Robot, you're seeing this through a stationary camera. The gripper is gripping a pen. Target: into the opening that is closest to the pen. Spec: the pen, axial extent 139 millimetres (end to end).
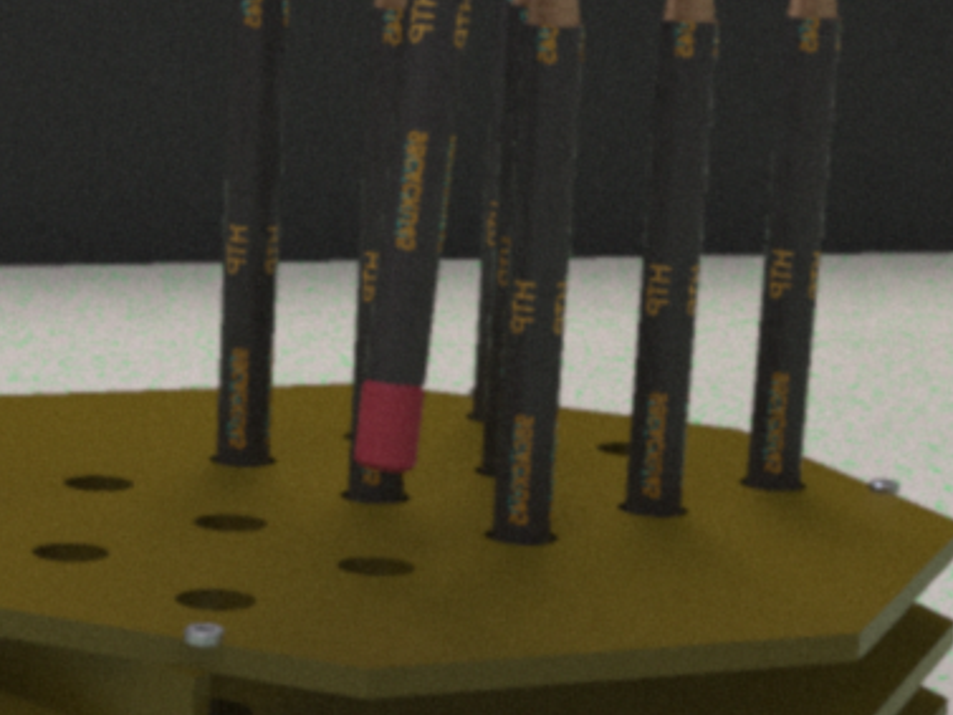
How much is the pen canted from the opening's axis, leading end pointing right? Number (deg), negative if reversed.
-4

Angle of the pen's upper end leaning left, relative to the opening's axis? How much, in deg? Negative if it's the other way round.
-4

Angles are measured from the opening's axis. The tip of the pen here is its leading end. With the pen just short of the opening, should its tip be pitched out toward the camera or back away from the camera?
Back away from the camera

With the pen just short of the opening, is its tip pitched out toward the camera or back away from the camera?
Out toward the camera
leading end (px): (384, 468)
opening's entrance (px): (376, 566)
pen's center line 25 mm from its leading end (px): (402, 311)
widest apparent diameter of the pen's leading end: 49 px
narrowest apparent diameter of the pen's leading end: 6 px
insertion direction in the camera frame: [-0.04, 0.97, 0.25]
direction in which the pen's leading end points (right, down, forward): [-0.11, 0.98, 0.16]
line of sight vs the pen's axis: 83 degrees
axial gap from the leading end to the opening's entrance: 14.9 mm
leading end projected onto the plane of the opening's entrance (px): (380, 558)
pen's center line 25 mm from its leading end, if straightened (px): (392, 312)
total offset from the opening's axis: 5.0 mm
